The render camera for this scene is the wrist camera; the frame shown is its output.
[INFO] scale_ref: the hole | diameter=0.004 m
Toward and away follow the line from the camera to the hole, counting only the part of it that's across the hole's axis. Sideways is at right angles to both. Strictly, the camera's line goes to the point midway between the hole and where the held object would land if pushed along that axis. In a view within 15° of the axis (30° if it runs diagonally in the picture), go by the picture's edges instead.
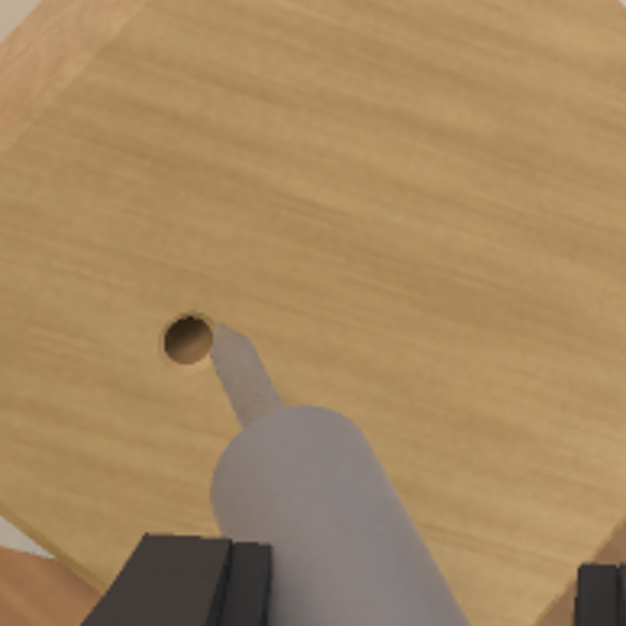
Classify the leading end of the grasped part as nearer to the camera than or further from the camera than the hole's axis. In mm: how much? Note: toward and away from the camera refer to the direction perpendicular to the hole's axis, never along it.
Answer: nearer, 3 mm

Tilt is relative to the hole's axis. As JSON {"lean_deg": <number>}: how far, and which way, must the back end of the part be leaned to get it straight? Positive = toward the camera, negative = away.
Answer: {"lean_deg": 8}

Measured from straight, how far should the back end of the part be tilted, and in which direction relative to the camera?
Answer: 8°, toward the camera

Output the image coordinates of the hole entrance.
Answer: (189, 342)

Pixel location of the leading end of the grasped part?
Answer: (219, 325)

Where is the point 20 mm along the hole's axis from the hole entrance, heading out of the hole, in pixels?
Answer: (236, 425)

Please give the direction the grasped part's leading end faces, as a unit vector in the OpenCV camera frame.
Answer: [-0.35, -0.25, 0.90]

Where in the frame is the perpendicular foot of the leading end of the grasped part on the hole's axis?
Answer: (210, 379)

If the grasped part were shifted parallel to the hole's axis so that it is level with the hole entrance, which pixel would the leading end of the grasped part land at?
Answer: (197, 291)
